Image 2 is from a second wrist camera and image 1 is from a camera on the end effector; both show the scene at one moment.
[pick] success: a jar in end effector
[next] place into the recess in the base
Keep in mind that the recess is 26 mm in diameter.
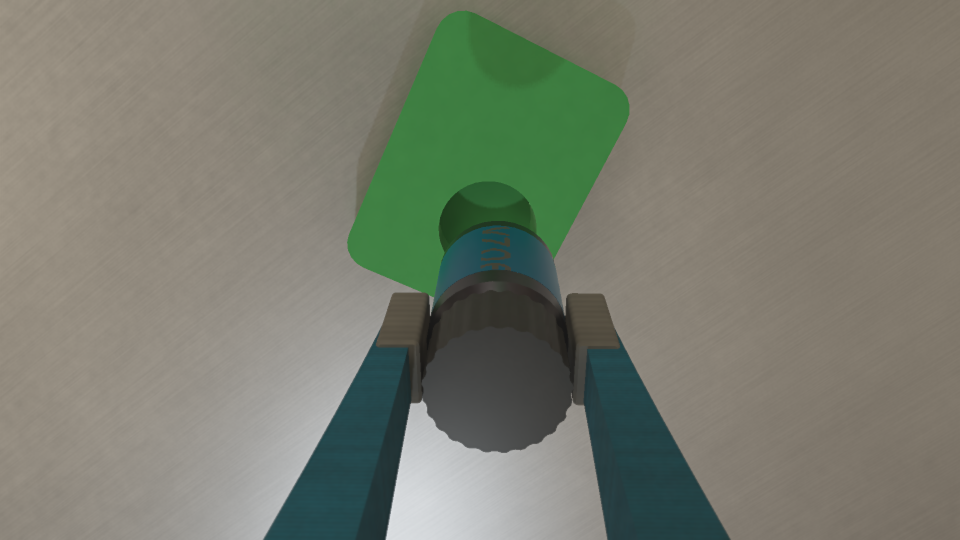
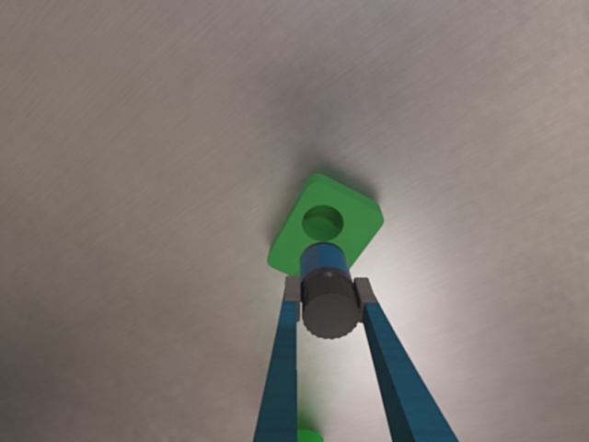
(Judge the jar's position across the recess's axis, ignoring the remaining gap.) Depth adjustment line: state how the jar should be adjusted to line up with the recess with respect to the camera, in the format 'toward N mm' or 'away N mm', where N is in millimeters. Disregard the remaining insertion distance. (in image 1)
away 1.2 mm
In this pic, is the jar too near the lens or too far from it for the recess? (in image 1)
Too near
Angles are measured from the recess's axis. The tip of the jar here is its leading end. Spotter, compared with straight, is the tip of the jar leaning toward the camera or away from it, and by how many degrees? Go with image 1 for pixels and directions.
Toward the camera, 4.5°
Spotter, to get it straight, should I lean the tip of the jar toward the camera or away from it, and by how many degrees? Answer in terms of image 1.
Away from the camera, 4.5°
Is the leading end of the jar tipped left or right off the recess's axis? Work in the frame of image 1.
Right
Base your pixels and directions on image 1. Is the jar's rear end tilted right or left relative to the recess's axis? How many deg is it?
5.1° left
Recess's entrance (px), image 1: (487,229)
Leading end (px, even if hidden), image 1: (497,271)
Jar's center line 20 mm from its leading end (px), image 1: (497,316)
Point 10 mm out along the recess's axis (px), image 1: (489,240)
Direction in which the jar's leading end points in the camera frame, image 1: [0.03, -0.42, 0.91]
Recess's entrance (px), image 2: (322,223)
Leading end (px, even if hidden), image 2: (322,260)
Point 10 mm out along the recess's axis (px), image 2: (322,231)
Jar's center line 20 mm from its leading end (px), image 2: (325,282)
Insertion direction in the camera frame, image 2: [0.08, -0.48, 0.88]
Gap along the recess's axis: 37.6 mm
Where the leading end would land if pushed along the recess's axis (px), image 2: (322,225)
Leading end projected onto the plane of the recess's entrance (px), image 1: (487,225)
